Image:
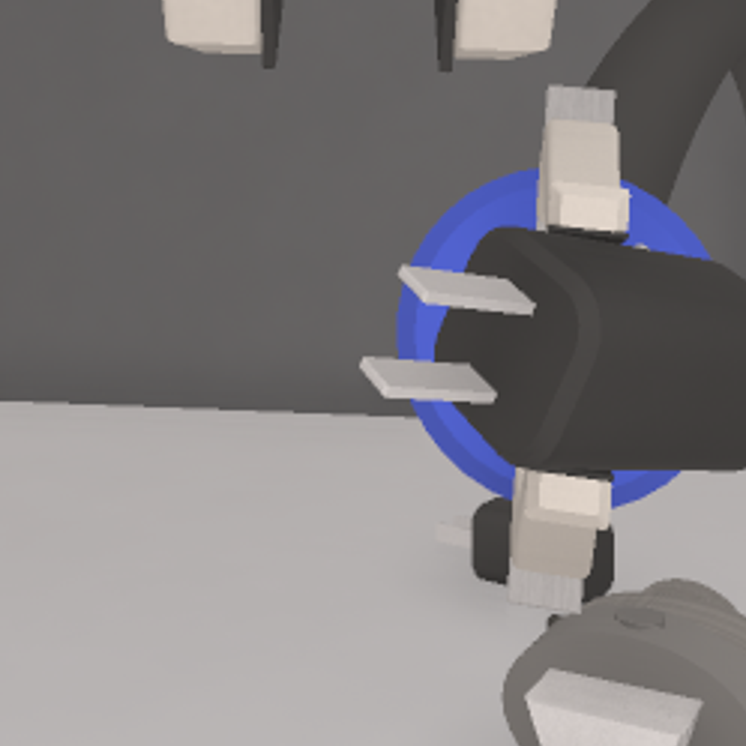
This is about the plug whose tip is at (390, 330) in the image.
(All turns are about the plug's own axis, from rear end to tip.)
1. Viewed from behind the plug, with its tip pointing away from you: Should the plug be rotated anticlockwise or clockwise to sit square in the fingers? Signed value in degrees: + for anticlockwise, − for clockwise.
-26
